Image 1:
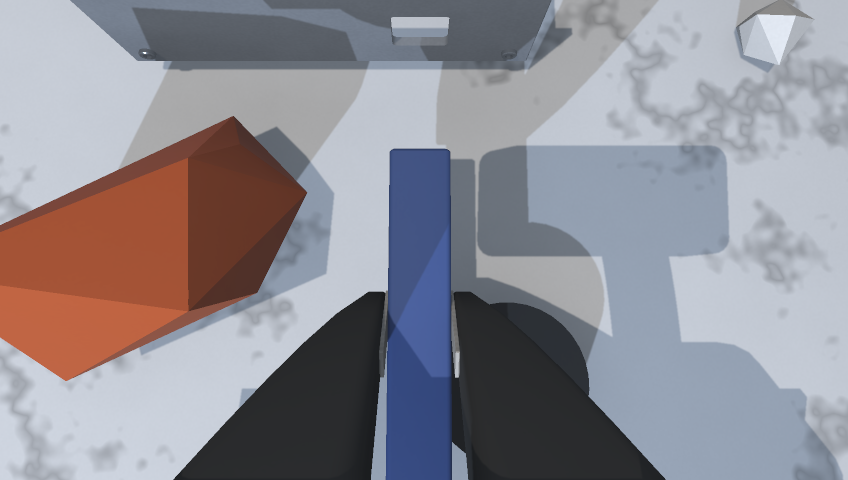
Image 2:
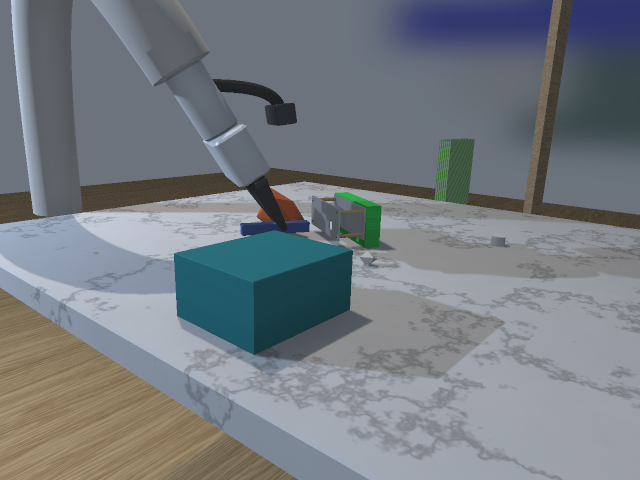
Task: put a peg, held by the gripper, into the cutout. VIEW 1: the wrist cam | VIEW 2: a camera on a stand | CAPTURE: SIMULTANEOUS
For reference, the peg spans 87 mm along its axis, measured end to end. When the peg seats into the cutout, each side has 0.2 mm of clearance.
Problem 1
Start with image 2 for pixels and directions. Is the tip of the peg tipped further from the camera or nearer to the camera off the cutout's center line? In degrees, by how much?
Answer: 0°
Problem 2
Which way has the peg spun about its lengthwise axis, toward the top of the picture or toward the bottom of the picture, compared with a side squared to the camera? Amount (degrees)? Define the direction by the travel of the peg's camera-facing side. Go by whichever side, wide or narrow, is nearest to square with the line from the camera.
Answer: Unclear from this view: somewhere between 24° up and 21° down. A closer look or another angle would help.
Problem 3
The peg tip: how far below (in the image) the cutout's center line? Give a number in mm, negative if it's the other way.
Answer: 0.1
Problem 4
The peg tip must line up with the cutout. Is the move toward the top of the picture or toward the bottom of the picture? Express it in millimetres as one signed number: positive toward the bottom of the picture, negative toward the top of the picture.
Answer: -0.1
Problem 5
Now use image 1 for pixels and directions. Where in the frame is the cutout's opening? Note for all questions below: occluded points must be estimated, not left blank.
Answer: [420, 31]
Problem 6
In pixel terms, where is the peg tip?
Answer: [420, 156]
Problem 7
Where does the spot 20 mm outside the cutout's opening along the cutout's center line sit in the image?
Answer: [420, 112]
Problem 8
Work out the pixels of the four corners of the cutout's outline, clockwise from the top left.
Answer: [389, 16], [450, 16], [447, 45], [392, 45]
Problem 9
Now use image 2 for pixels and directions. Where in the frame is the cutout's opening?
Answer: [330, 224]
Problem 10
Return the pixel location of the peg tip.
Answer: [308, 225]
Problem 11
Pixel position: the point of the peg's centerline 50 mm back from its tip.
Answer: [270, 227]
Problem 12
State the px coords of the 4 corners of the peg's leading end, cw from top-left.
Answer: [306, 220], [309, 222], [309, 231], [306, 229]
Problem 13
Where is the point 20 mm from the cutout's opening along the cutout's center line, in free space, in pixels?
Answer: [315, 225]
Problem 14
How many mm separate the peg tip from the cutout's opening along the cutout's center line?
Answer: 30.4 mm
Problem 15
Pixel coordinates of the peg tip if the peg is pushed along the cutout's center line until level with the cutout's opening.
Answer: [330, 224]
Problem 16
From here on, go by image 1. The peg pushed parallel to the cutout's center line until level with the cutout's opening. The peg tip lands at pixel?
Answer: [420, 32]
